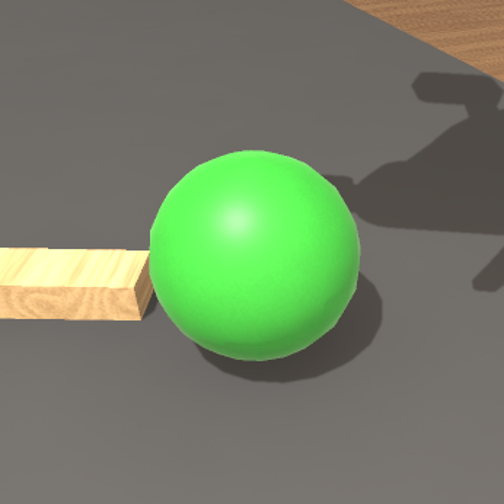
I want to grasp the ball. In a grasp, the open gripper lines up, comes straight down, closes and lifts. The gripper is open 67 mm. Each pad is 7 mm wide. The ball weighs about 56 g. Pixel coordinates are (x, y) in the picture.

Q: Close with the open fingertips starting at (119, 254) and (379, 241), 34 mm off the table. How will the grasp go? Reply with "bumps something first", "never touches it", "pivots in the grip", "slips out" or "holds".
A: holds
